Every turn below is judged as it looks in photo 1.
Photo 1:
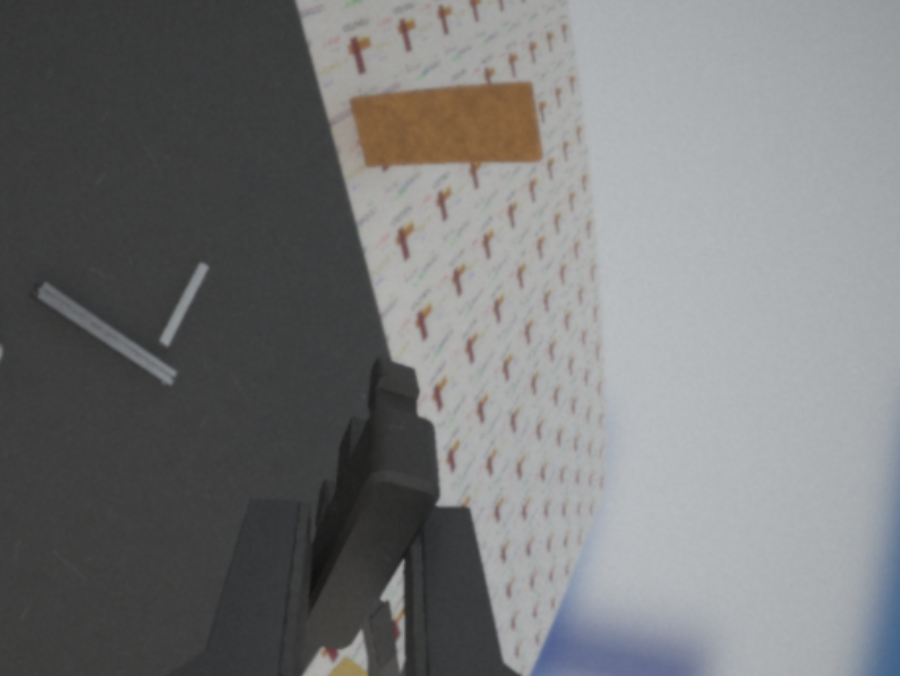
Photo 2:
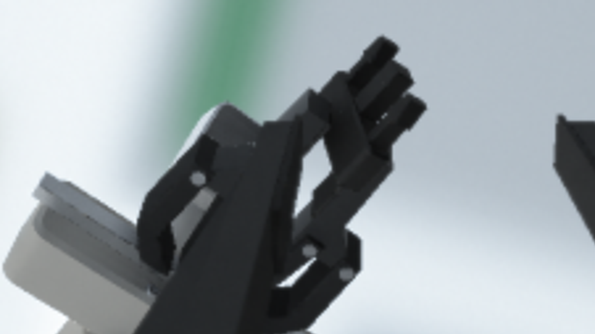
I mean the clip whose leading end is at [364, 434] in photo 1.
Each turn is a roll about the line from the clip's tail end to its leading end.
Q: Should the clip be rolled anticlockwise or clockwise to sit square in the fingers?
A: anticlockwise
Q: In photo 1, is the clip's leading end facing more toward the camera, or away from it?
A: away
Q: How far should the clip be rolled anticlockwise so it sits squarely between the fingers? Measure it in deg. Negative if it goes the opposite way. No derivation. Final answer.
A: 18
